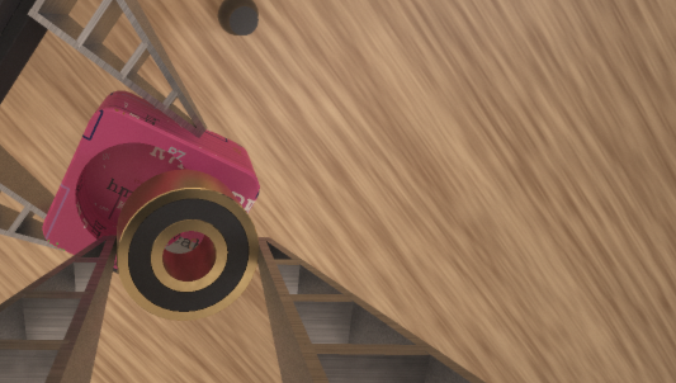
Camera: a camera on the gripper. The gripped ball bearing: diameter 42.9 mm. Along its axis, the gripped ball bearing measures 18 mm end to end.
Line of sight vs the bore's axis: 27°
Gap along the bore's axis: 13.4 mm
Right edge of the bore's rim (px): [195, 207]
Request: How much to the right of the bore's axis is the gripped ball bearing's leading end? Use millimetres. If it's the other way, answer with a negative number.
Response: 16.9
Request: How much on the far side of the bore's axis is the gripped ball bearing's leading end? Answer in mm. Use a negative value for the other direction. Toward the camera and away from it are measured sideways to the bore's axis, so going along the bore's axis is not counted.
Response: 2.6
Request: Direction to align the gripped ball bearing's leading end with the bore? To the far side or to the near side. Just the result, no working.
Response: Near side
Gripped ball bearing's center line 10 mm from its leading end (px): [185, 244]
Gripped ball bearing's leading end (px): [181, 230]
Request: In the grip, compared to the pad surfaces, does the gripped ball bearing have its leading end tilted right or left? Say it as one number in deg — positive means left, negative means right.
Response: 9
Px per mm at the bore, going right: 2.8
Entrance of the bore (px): [135, 200]
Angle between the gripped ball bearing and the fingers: 10°
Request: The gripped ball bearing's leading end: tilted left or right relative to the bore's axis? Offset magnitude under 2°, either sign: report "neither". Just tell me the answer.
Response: Left
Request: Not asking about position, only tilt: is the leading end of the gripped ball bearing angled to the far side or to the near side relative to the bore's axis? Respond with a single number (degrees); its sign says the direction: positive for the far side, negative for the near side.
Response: 6
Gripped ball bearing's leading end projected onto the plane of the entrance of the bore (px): [181, 212]
